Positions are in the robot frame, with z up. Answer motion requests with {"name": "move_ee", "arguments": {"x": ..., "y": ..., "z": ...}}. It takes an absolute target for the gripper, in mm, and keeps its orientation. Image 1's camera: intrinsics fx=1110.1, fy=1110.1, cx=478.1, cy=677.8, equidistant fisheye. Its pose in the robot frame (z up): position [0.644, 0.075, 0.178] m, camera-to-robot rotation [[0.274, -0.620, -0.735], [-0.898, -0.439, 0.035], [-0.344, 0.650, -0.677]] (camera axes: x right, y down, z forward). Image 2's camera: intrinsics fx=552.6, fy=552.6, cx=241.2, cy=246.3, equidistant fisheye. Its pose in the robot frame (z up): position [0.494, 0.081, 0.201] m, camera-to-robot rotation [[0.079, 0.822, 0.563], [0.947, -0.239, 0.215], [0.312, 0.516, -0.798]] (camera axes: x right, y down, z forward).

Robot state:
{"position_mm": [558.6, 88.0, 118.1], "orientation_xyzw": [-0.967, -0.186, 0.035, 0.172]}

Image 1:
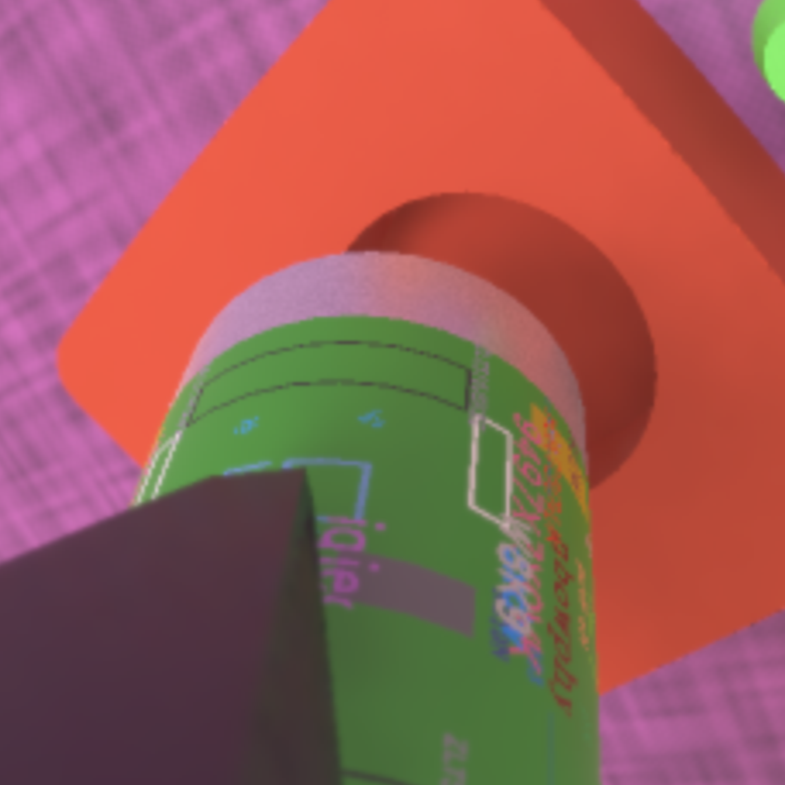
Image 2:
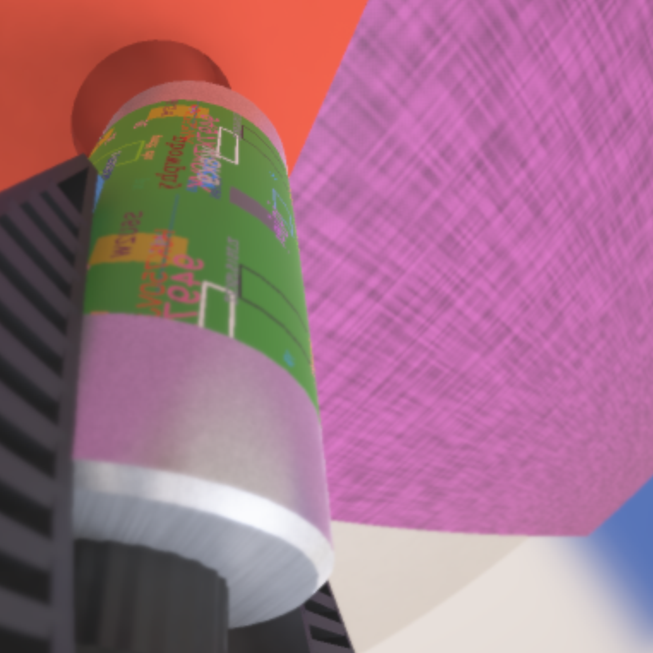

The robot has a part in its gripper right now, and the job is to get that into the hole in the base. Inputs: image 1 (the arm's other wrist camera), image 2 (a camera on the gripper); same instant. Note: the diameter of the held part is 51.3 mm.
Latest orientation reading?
[-0.967, -0.186, 0.035, 0.172]

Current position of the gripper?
[558.6, 88.0, 118.1]

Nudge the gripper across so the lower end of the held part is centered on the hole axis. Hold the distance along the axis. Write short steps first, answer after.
Now at [558.6, 88.0, 118.1]
Move by [-4.0, -4.1, 0.0]
x: 558.6 - 4.0 = 554.6
y: 88.0 - 4.1 = 83.9
z: 118.1 + 0.0 = 118.1
Answer: {"name": "move_ee", "arguments": {"x": 554.6, "y": 83.9, "z": 118.1}}
